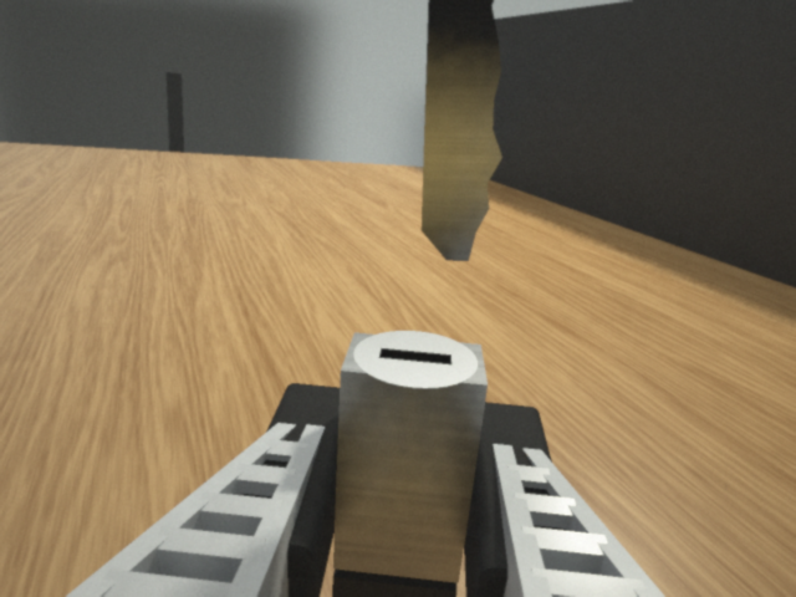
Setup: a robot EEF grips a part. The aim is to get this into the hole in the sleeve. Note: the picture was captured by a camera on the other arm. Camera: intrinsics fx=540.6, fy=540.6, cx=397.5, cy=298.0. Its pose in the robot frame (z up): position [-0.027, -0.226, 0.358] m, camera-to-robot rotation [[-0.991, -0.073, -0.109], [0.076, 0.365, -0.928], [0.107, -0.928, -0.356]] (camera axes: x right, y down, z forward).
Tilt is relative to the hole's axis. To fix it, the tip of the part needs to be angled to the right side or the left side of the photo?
It needs to be angled to the left side.

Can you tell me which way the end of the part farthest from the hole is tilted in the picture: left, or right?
Left

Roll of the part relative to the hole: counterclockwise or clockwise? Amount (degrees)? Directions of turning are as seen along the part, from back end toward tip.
0.7° counterclockwise

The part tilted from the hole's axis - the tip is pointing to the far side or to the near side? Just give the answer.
Far side

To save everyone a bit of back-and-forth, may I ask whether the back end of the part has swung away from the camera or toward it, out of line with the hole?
Toward

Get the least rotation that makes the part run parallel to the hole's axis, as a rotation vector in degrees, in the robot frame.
[6, -4, 0]

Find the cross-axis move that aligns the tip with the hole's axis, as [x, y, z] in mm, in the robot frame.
[3.1, -0.5, -0.1]
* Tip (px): [457, 257]
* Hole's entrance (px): [415, 356]
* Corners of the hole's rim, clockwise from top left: [381, 348], [451, 355], [451, 365], [378, 358]
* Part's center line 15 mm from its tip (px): [467, 97]
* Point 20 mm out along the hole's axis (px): [433, 166]
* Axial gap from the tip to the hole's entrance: 11 mm
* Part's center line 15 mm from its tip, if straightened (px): [475, 96]
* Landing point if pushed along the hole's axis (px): [445, 359]
